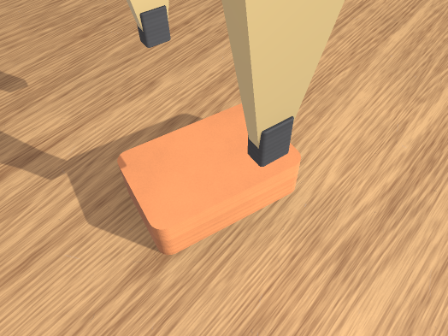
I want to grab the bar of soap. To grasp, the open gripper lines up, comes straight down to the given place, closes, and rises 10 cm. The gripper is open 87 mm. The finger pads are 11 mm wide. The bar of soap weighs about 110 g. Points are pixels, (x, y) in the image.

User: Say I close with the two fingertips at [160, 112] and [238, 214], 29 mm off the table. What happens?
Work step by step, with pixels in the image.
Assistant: Way in: clear.
Between the pads: nothing. They close 3 mm short of it.
Answer: The fingers miss it, and close on air.
